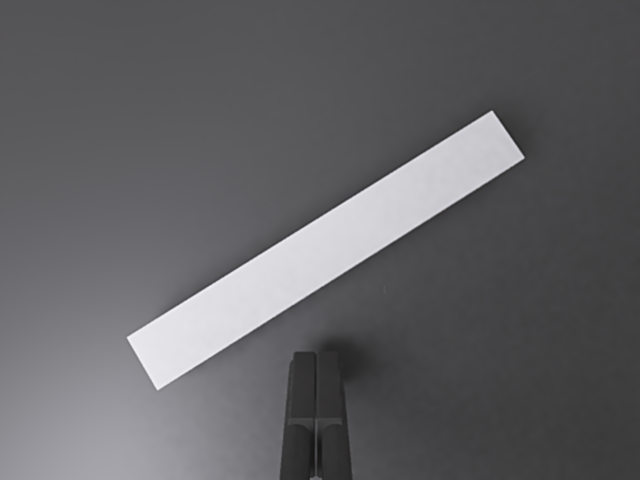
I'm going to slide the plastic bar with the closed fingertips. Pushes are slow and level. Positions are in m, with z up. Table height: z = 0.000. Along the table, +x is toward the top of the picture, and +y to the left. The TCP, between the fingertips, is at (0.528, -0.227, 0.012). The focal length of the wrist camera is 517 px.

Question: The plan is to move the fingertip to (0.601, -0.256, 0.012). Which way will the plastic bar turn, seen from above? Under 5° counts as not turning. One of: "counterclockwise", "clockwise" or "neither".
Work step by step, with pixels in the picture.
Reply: The push goes from (315, 377) to (398, 162).
In the picture, it goes mostly up.
The center of mass is at (329, 249).
The push's line passes right of the center of mass.
Pushing up, right of the center of mass, turns it counterclockwise.
Answer: counterclockwise

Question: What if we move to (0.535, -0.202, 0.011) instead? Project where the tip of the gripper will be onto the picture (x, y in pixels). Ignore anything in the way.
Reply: (242, 354)

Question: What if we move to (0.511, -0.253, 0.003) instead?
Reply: (391, 421)
